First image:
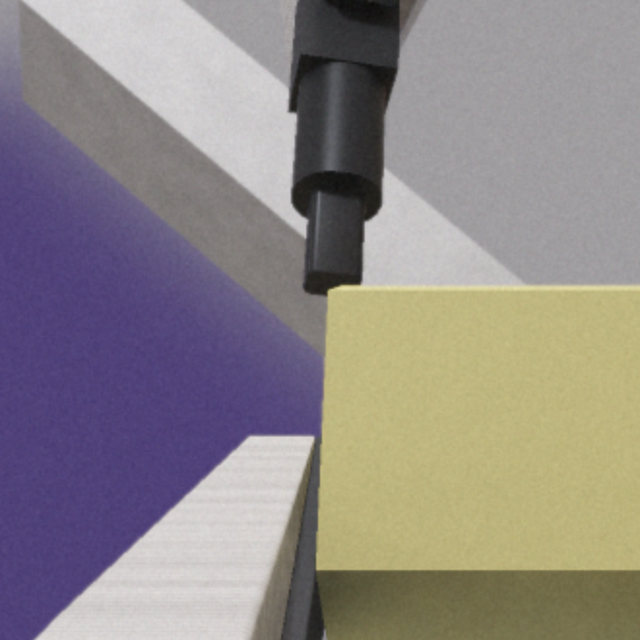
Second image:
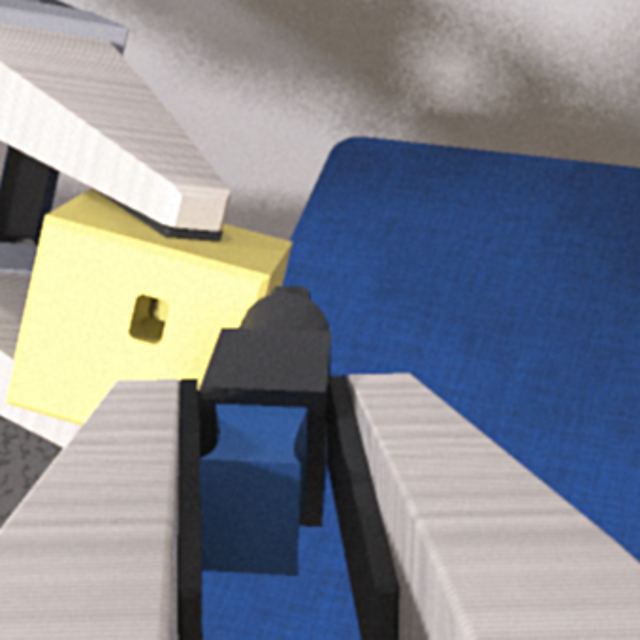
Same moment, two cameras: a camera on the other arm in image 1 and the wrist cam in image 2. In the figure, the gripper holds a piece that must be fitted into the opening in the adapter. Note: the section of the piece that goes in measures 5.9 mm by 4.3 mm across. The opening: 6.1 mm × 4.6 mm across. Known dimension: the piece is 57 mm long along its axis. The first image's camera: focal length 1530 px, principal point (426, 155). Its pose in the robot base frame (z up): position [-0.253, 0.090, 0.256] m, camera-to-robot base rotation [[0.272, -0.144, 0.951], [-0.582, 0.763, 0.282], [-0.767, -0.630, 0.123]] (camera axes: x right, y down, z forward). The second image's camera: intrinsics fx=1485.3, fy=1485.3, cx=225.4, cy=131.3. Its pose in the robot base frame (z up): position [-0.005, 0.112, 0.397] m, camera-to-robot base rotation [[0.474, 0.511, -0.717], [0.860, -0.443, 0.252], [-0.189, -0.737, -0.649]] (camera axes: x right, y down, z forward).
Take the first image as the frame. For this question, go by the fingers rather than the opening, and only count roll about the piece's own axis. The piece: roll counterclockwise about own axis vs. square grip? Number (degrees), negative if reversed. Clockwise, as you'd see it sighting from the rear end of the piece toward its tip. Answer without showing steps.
-2

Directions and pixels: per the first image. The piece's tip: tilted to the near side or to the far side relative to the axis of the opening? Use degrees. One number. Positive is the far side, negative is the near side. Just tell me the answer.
-5

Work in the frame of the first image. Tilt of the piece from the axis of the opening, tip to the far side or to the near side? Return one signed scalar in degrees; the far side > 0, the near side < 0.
-5

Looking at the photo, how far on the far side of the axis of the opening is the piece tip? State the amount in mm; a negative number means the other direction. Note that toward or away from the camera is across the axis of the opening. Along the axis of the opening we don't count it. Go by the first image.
18.9

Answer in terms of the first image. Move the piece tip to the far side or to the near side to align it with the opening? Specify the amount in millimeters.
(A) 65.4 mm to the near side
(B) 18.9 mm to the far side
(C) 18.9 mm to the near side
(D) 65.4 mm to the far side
C

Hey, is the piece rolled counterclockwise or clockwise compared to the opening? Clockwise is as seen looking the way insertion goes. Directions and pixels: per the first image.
Counterclockwise

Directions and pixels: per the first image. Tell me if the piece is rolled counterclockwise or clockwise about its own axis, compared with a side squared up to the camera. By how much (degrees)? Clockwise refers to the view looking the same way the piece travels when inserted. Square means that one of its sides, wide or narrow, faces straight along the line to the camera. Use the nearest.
8 degrees counterclockwise

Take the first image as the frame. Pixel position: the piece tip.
(332, 285)

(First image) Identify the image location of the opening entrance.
(447, 379)

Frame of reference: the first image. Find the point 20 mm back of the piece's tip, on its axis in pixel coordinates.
(339, 140)

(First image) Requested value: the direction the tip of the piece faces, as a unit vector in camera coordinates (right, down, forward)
[0.00, 0.76, -0.66]

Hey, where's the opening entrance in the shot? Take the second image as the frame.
(148, 319)

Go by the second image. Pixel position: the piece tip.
(290, 311)

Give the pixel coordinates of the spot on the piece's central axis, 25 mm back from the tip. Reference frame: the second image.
(276, 380)

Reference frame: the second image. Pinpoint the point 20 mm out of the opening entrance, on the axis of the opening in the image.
(109, 362)

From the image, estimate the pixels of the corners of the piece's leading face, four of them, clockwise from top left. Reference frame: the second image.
(271, 284), (310, 286), (309, 338), (270, 336)

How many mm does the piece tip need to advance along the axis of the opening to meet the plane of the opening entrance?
20.8 mm

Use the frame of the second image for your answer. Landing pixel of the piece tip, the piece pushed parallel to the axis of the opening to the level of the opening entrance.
(312, 271)

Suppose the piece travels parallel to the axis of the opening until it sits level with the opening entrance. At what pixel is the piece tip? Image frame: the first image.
(324, 472)

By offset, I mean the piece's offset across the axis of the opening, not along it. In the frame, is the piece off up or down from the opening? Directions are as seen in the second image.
up

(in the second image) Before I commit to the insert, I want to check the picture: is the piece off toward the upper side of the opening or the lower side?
It's off toward the upper side in the picture.

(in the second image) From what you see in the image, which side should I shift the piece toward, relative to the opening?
The left
